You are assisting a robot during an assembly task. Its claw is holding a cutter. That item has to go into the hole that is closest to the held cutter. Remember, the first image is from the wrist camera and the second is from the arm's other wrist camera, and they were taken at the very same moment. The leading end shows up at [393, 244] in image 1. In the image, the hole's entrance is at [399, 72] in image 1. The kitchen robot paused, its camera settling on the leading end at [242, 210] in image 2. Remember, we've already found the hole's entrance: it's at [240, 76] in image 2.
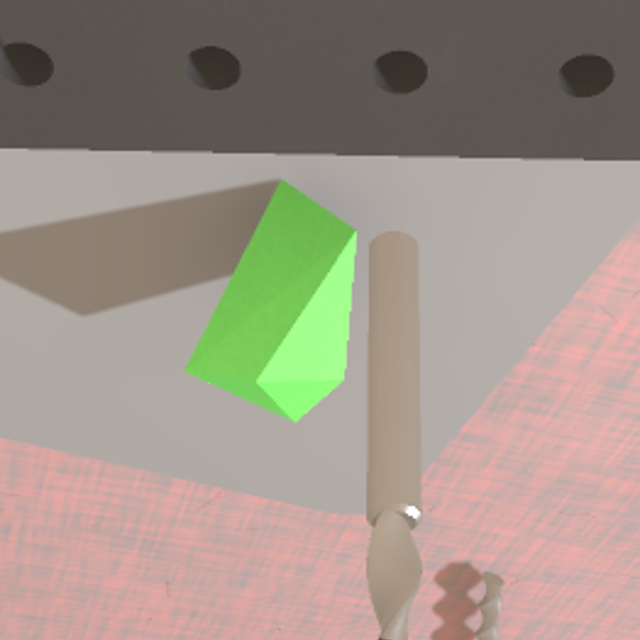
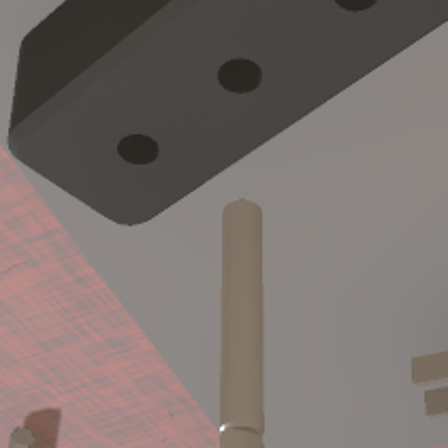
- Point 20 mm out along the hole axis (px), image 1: [400, 209]
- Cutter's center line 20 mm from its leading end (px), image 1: [394, 403]
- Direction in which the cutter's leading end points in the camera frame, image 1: [0.00, -0.86, 0.50]
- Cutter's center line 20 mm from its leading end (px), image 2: [242, 339]
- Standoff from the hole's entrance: 2.47 cm
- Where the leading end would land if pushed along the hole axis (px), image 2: [242, 72]
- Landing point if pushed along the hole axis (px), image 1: [393, 73]

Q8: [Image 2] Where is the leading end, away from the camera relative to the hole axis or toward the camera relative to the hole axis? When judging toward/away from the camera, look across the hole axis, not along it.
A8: Toward

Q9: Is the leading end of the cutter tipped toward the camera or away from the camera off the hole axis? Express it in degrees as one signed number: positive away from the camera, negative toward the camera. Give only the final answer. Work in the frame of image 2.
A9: 0.0

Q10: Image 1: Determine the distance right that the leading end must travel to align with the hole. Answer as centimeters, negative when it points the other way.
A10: 0.07
